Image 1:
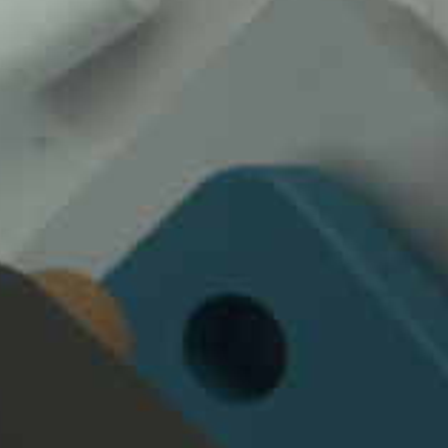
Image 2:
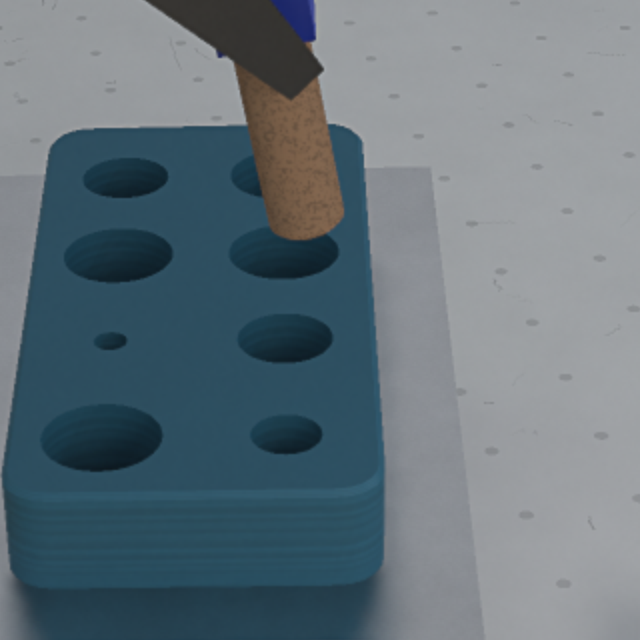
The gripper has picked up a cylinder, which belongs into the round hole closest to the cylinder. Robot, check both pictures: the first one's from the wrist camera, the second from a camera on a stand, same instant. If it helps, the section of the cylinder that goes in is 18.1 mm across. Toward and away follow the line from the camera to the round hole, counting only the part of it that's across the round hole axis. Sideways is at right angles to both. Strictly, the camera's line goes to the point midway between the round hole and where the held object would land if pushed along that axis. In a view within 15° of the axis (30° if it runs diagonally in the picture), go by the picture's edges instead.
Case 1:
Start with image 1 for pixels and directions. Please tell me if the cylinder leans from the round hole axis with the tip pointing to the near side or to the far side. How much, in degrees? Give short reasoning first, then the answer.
If it were straight, the cylinder would be seen about 29° from end-on
It's seen about 21° from end-on
Its tail end leans 29 - 21 = 8° to the near side, so its tip points to the far side
Final answer: 8° to the far side
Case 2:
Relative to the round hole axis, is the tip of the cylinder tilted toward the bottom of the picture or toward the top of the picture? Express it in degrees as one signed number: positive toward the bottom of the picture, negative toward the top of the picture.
-7
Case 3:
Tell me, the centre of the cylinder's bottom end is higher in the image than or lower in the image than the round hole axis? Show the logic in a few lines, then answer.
Tip at x=61, y=339, round hole at x=233, y=349
Gap along the axis ≈ 65.9 mm
Pushed straight in, it lands at x=244, y=292
Its miss has a component of 50.9 px toward the top of the picture
Scale that way ≈ 6.16 px/mm
Offset = 50.9 / 6.16 = 8.3 mm
Final answer: Higher
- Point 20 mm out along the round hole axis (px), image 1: x=187, y=365
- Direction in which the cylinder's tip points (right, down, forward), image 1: [0.38, 0.02, 0.93]
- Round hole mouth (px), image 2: x=286, y=434
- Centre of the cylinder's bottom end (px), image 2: x=307, y=220
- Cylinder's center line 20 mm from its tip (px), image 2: x=292, y=150
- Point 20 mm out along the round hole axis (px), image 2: x=285, y=367
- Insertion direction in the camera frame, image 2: [0.04, 0.81, 0.58]
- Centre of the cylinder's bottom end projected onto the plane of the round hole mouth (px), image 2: x=308, y=451
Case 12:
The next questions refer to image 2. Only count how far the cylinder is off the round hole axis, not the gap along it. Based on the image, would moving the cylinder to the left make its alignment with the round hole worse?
No
